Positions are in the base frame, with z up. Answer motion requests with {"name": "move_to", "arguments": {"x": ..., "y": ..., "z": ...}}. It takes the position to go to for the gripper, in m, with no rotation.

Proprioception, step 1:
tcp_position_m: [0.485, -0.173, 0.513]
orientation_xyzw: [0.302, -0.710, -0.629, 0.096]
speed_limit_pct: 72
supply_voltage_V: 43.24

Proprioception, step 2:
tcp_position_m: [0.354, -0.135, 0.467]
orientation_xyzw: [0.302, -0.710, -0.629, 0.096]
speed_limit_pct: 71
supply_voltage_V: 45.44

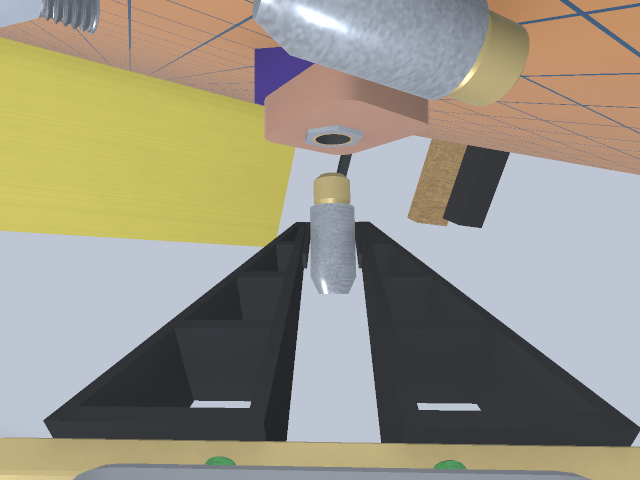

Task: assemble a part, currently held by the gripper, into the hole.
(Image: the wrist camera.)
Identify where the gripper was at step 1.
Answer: [0.485, -0.173, 0.513]
